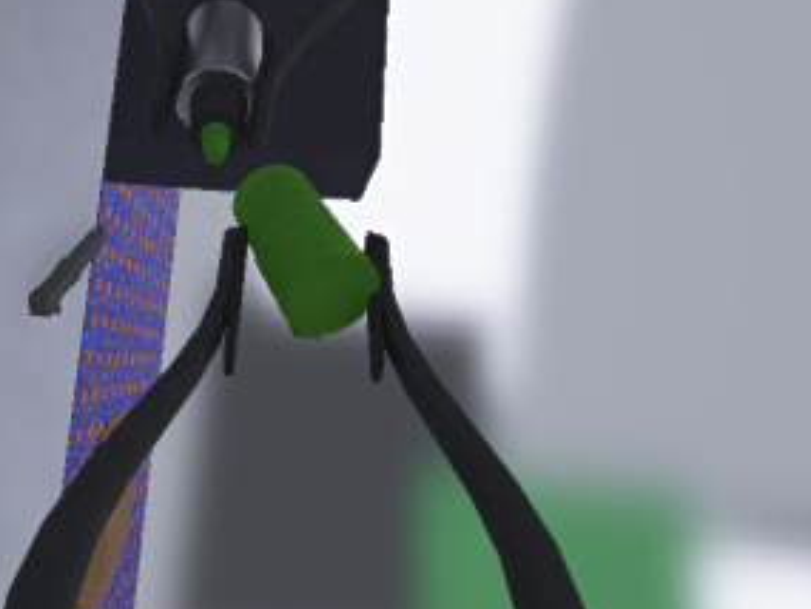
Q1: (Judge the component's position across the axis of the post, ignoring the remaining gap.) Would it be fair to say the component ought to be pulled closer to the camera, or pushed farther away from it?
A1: pulled
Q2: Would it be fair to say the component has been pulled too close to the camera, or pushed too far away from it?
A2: pushed
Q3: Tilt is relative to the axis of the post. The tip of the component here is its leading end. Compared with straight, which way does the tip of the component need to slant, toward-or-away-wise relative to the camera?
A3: Toward the camera
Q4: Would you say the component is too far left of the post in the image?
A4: No
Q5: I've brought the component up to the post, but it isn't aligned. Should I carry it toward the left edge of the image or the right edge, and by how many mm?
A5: The left edge, 13.6 mm
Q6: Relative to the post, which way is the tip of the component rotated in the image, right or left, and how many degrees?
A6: Left, 17 degrees
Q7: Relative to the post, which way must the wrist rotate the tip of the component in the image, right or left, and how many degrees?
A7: Right, 17 degrees
